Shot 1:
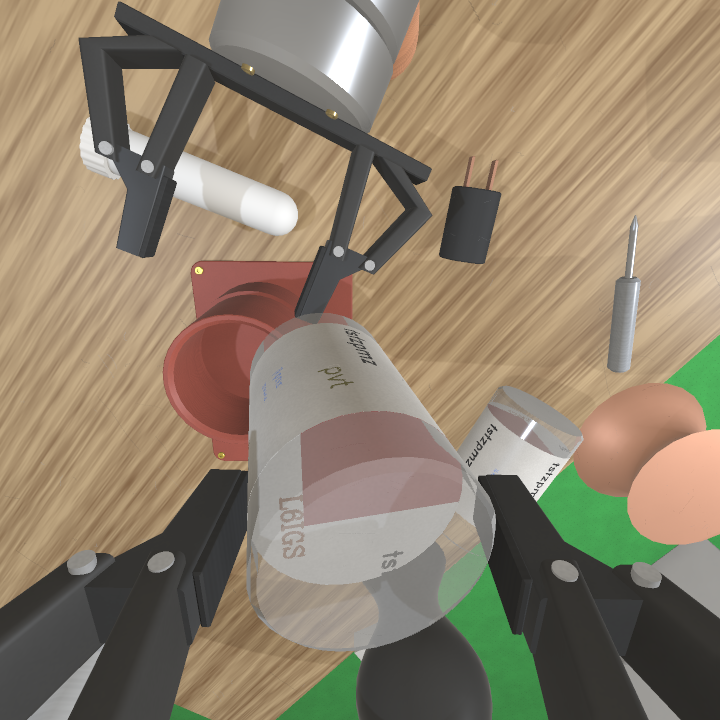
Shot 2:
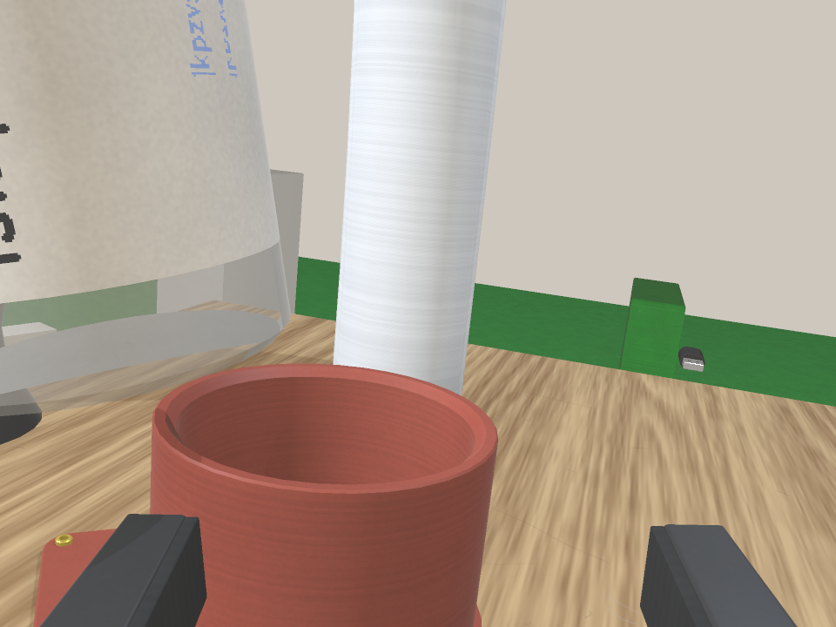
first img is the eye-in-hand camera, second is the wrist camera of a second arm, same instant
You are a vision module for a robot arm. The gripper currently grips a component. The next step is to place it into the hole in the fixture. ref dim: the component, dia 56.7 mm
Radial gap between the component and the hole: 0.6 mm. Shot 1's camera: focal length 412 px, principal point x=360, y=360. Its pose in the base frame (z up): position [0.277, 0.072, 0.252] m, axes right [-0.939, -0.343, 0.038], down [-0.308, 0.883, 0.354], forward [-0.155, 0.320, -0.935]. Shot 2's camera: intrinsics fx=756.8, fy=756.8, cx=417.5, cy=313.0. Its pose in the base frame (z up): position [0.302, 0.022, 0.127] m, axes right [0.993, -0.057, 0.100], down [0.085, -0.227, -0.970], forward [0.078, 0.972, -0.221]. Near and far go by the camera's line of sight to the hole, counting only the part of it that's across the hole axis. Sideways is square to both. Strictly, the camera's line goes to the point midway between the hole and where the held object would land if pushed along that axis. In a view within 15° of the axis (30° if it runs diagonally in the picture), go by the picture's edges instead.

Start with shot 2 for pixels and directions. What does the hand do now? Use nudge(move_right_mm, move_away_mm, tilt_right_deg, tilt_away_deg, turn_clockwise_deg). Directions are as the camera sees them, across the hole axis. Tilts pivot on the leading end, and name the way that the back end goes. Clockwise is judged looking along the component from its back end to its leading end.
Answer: nudge(37.6, 18.0, 12, -1, 0)
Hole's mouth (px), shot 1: x=235, y=383
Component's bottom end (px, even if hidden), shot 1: x=318, y=375
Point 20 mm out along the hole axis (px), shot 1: x=223, y=402
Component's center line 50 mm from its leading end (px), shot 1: x=340, y=443
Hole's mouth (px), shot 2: x=330, y=413
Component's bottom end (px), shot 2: x=112, y=352
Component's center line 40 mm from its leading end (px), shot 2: x=58, y=90
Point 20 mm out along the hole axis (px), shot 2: x=338, y=315
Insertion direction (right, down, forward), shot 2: [-0.10, 0.97, 0.22]
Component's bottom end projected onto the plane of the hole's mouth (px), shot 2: x=111, y=450
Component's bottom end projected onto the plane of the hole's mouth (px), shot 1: x=320, y=361
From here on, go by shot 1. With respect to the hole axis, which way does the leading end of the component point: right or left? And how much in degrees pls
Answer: Left, 12 deg
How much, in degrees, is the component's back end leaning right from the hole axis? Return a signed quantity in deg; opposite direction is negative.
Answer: 12
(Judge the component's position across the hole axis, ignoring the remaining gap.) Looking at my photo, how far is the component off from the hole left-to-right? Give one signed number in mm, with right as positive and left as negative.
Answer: +32.8 mm
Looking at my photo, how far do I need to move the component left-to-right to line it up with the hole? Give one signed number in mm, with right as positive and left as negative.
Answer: -32.8 mm
